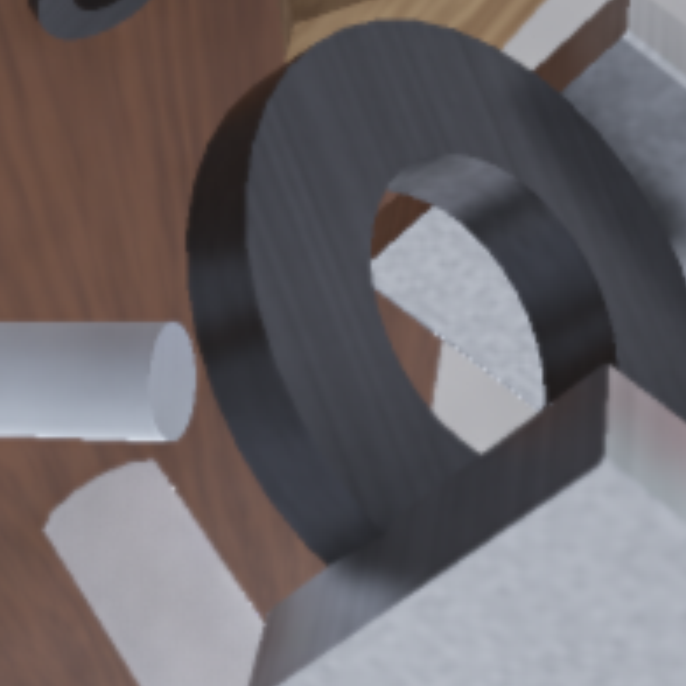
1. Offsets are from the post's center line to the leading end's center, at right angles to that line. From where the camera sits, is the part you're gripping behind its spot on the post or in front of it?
In front

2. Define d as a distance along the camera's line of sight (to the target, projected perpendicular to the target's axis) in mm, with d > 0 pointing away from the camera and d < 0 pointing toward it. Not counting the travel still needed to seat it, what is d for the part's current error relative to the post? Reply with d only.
-1.3

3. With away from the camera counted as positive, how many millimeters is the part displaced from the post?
-1.3 mm

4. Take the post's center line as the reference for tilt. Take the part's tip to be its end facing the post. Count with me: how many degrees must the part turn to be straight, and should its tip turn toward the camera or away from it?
27 degrees, toward the camera.

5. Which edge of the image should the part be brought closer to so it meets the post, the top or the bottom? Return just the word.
bottom

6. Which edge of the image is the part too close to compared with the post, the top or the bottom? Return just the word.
top

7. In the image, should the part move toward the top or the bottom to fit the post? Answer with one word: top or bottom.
bottom

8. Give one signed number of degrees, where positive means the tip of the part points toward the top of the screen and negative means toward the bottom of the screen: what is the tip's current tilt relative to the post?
-20

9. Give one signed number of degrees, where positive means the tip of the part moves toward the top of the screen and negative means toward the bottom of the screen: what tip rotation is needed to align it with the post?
20

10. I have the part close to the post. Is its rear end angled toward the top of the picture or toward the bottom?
Top
